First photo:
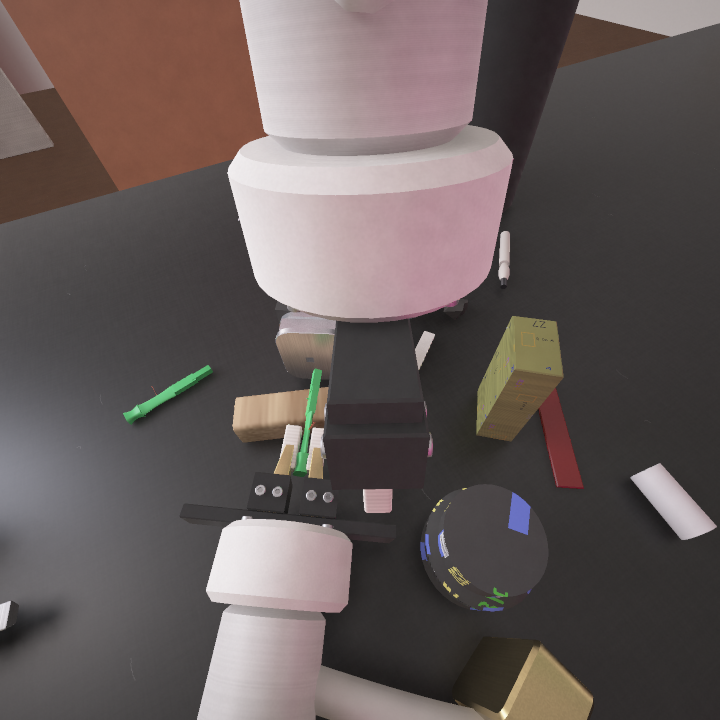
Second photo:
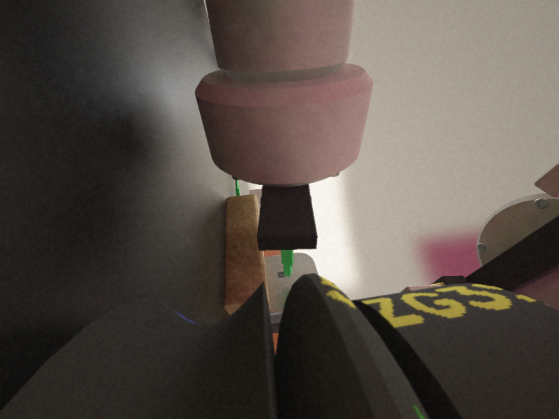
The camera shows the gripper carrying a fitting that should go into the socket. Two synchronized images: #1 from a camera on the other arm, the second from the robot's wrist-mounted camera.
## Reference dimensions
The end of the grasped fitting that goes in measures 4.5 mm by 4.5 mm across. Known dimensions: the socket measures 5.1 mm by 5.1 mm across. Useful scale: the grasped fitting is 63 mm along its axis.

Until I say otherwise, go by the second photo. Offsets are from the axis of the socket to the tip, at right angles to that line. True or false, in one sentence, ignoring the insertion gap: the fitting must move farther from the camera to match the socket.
True, it must move farther from the camera.

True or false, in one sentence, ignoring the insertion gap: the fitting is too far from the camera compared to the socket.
False, it is not too far from the camera.

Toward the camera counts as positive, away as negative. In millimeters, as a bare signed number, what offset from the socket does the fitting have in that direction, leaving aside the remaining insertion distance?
7

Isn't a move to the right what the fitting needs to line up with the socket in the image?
No

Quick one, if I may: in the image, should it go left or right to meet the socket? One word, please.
left
